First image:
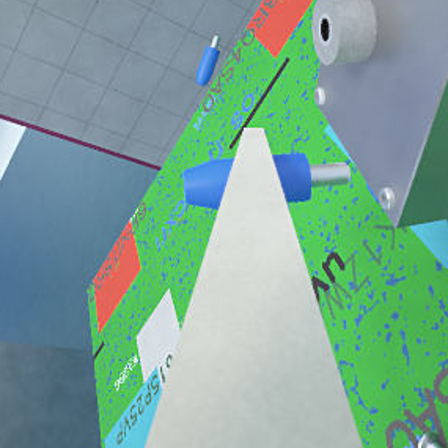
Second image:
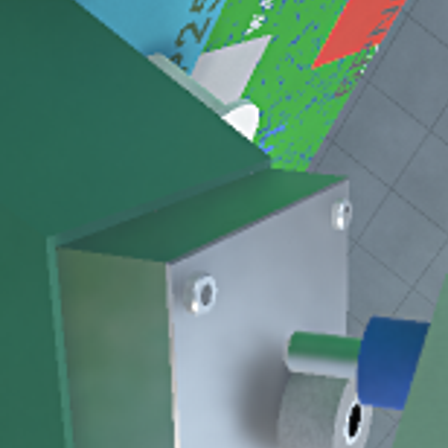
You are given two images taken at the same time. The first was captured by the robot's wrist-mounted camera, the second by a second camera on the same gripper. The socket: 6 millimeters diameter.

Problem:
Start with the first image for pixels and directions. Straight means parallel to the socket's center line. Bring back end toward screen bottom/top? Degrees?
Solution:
Toward screen bottom, 3°

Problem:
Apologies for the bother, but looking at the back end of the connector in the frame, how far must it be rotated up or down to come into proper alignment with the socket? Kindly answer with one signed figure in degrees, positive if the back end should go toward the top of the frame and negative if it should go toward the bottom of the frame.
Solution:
-3°

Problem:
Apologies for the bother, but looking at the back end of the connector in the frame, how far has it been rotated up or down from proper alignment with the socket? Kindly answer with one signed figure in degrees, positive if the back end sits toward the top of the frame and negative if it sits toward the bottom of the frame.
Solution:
+3°

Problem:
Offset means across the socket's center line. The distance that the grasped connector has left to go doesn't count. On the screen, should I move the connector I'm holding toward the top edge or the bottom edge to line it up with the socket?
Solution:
top

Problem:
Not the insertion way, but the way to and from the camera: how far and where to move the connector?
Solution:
9.0 mm farther from the camera

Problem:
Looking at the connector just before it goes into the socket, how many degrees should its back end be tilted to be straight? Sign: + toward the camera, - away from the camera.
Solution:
+4°

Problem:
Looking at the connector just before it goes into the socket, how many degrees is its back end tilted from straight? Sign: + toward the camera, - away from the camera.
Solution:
-4°
